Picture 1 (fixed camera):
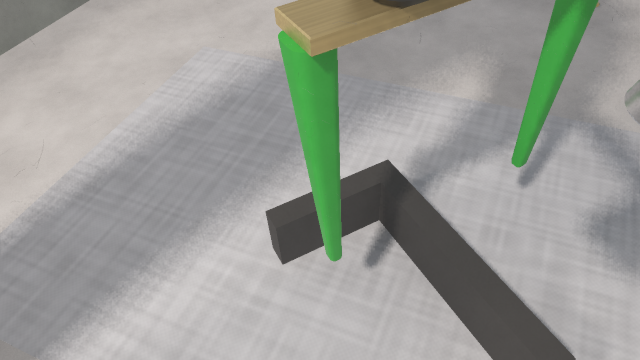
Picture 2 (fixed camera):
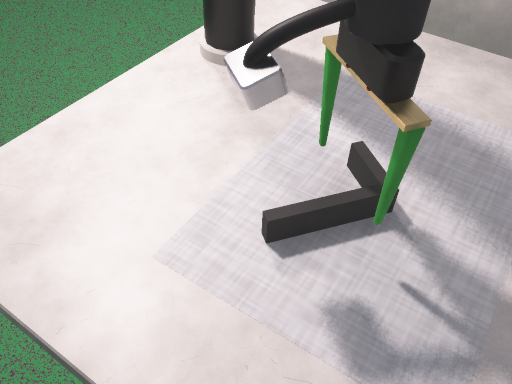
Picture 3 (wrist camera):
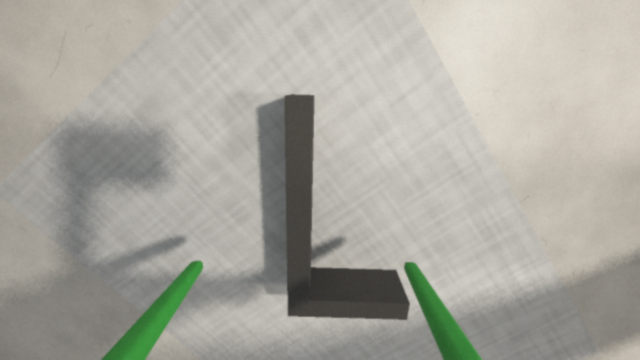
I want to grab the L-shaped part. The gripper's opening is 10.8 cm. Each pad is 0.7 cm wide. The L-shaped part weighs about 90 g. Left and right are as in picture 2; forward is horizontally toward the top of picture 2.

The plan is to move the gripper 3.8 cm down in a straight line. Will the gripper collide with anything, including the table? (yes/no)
no
